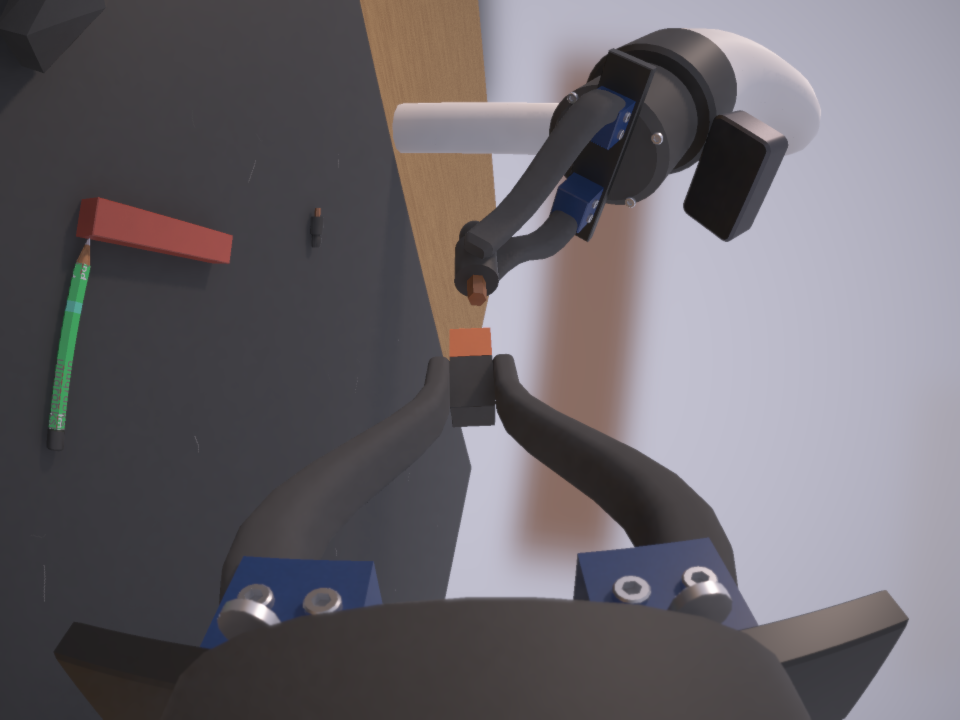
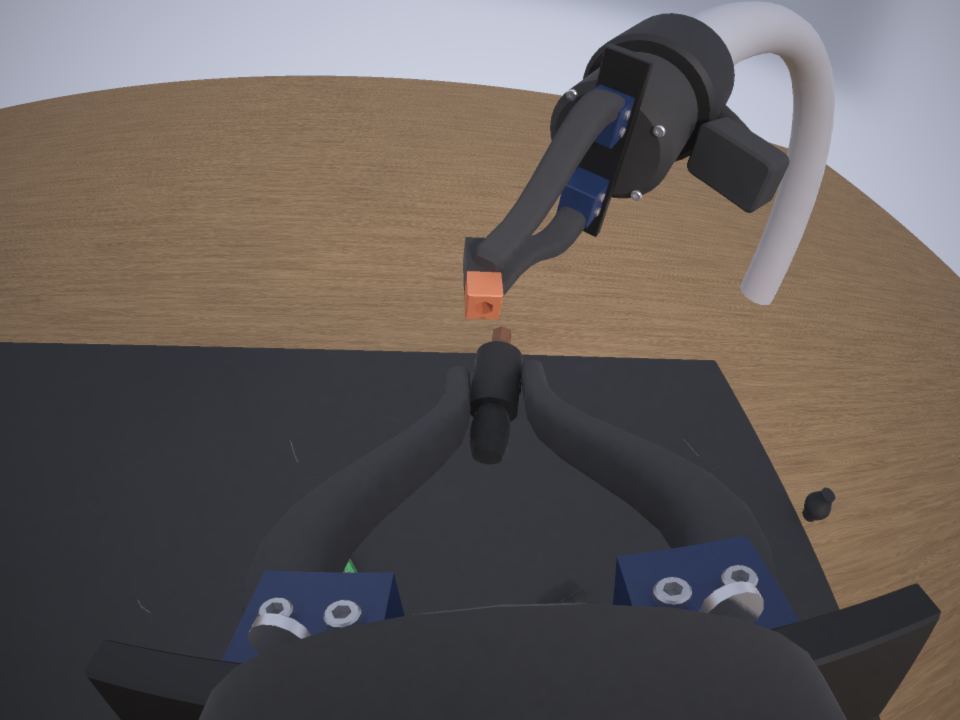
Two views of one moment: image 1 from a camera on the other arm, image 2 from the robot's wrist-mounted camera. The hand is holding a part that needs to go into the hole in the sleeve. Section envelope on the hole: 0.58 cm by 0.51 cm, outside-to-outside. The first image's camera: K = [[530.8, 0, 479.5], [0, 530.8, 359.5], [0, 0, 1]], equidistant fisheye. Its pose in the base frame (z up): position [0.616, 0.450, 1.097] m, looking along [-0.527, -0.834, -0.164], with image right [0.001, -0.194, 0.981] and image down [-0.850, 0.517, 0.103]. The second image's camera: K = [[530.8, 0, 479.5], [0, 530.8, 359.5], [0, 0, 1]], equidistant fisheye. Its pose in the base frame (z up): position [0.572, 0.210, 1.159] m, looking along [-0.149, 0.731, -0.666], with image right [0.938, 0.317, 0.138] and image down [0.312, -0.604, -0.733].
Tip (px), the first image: (477, 299)
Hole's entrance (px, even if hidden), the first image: (470, 338)
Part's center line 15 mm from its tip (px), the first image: (476, 268)
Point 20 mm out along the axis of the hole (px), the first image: (468, 284)
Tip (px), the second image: (502, 332)
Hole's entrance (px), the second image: (483, 308)
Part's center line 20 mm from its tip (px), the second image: (494, 394)
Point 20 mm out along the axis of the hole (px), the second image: (487, 366)
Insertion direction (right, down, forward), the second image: [-0.05, -0.82, 0.57]
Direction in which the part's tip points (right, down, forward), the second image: [0.12, -0.80, 0.59]
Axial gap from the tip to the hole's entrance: 10.3 mm
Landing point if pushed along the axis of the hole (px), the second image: (499, 303)
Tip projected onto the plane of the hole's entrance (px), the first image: (478, 328)
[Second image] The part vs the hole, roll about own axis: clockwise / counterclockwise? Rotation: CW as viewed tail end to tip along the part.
Counterclockwise
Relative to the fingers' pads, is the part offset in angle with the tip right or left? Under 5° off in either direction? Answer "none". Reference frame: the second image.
Right
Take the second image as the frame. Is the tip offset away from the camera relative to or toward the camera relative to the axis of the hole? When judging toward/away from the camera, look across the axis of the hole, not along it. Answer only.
Toward
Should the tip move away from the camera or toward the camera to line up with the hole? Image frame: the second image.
Away
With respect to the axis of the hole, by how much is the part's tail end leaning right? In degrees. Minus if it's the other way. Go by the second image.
-9
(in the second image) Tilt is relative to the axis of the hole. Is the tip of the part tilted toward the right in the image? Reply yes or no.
yes
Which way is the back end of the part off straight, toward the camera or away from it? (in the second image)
Toward the camera, by 2°.
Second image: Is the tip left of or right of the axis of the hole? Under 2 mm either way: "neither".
Right
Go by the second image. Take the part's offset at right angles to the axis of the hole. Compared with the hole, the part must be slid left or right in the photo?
Left
